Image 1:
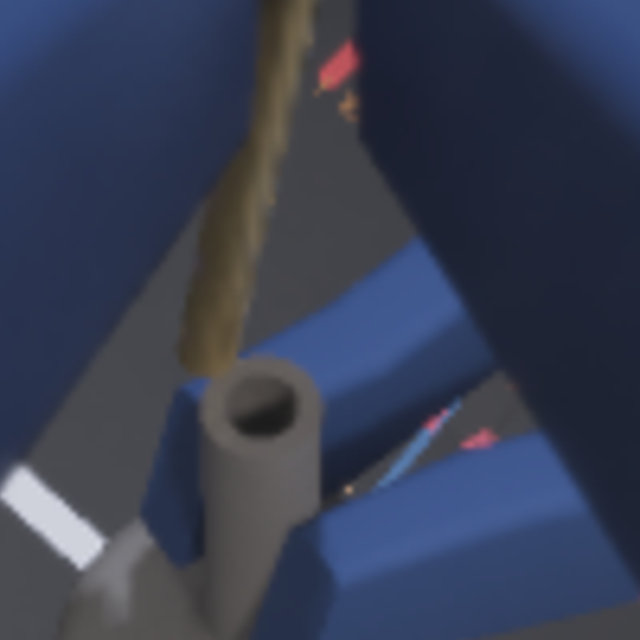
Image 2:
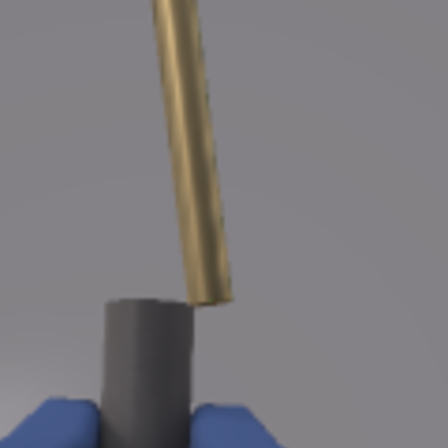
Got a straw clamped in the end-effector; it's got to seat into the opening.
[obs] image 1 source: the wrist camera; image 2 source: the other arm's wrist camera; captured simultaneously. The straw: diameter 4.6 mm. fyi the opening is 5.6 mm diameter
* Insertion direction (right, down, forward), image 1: [-0.02, 0.68, 0.73]
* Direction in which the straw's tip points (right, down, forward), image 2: [0.12, 0.99, 0.01]
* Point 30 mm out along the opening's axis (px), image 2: (161, 6)
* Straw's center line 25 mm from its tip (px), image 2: (180, 55)
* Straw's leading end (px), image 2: (210, 303)
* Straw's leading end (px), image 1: (207, 350)

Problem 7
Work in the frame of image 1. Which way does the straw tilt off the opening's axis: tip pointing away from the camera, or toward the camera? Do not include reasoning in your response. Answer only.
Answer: Away
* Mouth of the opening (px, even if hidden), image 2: (149, 305)

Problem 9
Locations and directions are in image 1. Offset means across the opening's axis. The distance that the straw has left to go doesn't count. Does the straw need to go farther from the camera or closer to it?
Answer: Closer to the camera, by 4.6 mm.

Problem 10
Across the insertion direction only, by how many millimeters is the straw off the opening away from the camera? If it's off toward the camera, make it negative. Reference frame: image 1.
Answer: +4.6 mm
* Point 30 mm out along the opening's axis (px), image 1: (263, 154)
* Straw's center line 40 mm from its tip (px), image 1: (271, 54)
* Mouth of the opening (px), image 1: (261, 406)
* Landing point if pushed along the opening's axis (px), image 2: (210, 309)
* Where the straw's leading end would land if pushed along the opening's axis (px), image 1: (207, 354)
